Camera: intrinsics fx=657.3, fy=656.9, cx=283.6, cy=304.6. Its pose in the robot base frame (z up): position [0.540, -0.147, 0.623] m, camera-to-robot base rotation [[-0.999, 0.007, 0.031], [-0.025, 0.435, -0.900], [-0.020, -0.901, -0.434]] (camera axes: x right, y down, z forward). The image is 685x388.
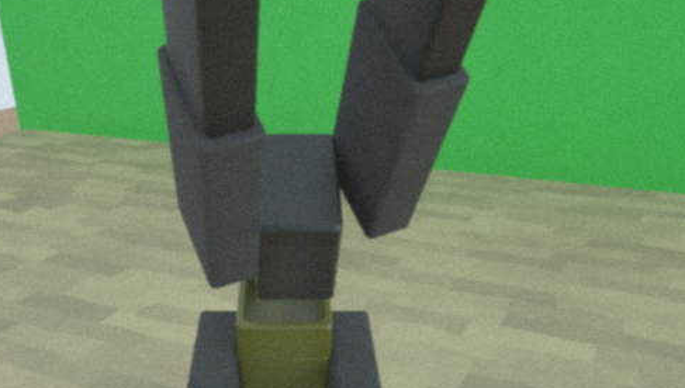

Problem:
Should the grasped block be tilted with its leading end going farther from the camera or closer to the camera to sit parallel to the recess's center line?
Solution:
closer

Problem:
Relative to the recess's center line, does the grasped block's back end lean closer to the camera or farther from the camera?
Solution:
closer

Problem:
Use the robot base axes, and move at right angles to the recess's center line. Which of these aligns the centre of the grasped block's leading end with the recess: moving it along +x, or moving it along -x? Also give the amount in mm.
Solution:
1.9 mm +x

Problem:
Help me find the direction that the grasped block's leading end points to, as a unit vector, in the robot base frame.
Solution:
[0.04, -0.51, -0.86]

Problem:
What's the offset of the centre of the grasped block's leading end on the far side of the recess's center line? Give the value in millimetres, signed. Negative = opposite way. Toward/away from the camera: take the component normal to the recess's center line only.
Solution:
0.5

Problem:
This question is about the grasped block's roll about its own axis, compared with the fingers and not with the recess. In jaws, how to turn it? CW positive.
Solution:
-21.3°

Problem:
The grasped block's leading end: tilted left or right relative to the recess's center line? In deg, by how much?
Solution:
0.6° left

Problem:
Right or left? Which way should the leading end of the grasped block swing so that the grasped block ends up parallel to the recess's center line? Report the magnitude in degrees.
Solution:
0.6° right

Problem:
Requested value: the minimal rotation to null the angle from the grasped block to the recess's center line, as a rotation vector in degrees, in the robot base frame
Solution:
[16, 1, 0]

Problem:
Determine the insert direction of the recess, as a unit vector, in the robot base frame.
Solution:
[0.03, -0.25, -0.97]

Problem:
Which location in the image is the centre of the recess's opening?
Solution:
[284, 283]

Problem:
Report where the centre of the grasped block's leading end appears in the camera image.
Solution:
[293, 253]

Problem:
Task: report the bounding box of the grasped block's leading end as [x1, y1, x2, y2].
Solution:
[259, 212, 330, 298]

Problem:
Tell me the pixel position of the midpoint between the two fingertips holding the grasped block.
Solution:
[293, 216]

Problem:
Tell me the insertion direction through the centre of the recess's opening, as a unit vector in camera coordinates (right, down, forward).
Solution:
[0.00, 0.77, 0.64]

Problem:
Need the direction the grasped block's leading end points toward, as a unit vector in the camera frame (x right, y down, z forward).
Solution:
[-0.01, 0.55, 0.83]

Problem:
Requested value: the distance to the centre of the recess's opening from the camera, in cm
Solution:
13.0 cm

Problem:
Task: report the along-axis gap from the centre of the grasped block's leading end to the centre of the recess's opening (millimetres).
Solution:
7.0

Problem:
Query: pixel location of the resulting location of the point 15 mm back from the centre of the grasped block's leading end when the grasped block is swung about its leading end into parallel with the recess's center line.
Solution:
[294, 184]

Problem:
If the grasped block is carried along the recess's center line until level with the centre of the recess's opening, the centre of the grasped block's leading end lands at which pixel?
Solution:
[293, 282]
